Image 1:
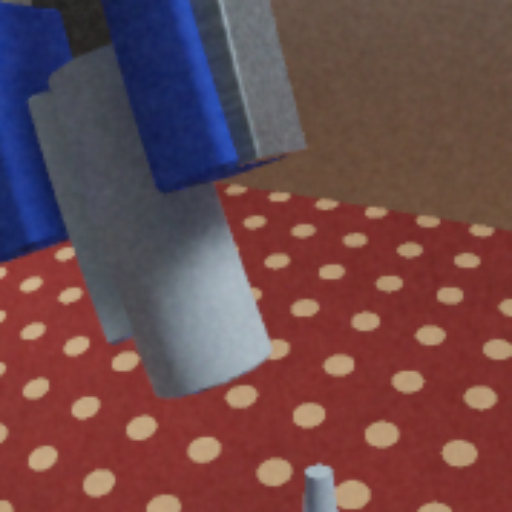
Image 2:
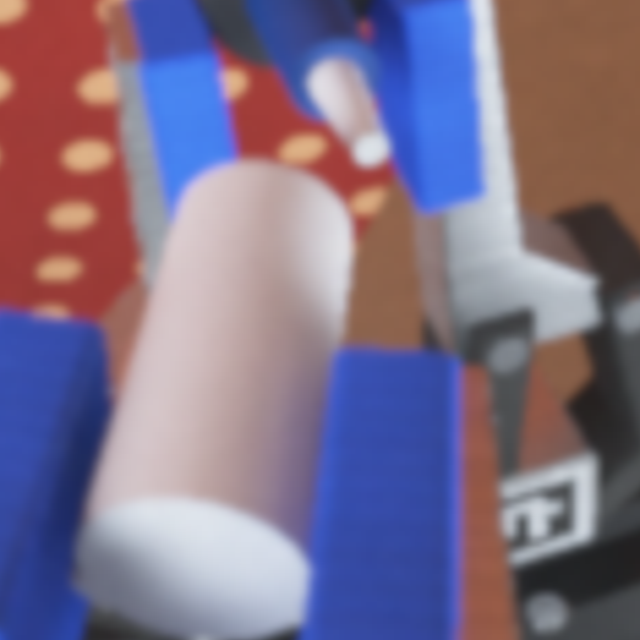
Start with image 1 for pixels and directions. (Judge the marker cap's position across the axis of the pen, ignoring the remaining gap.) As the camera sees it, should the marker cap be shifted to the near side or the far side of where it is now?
the near side
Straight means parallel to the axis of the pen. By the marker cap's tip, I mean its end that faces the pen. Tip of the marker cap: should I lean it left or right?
Left.
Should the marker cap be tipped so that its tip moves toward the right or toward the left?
Its tip should move toward the left.
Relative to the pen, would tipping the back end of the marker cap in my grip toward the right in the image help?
Yes
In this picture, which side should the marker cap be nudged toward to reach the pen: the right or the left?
It should be nudged toward the right.
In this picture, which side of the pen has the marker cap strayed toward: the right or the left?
It has strayed toward the left.
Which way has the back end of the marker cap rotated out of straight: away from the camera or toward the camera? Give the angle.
Away from the camera, 8°
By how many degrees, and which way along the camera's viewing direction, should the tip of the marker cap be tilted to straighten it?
8° away from the camera
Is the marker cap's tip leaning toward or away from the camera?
It's leaning toward the camera.
